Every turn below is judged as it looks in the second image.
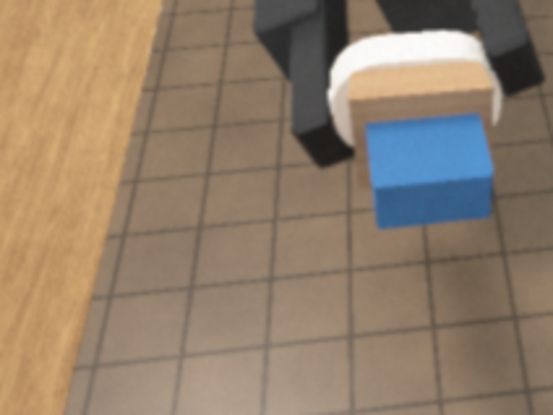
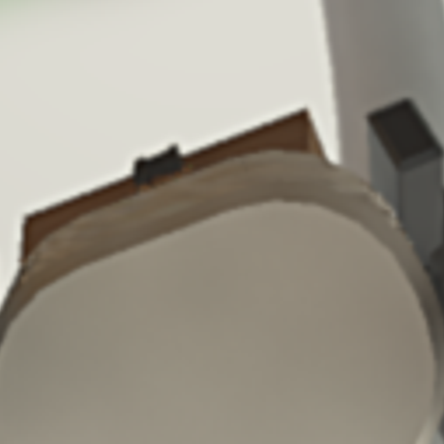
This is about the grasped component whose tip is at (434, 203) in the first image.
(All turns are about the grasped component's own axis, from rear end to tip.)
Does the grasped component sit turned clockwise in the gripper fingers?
no

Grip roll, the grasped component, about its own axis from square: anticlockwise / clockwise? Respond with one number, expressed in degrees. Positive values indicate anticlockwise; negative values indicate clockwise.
+21
